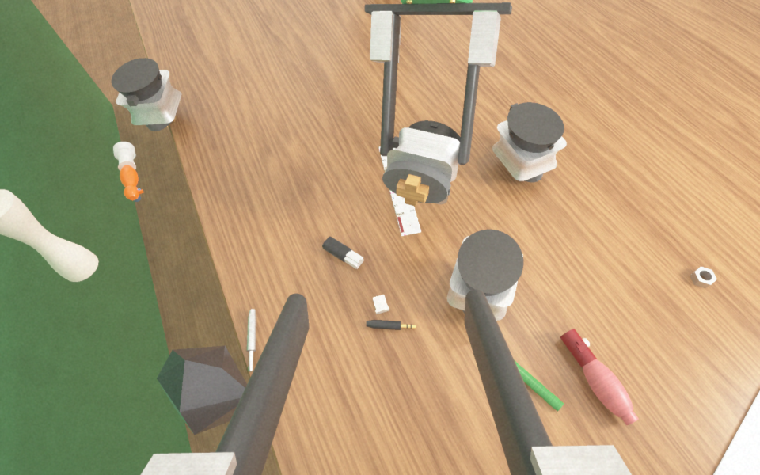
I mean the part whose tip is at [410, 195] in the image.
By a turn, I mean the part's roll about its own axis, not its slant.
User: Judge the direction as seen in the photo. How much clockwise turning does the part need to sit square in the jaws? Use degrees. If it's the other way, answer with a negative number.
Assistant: -9
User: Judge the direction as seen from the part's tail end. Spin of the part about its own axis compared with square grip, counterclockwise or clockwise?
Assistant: counterclockwise
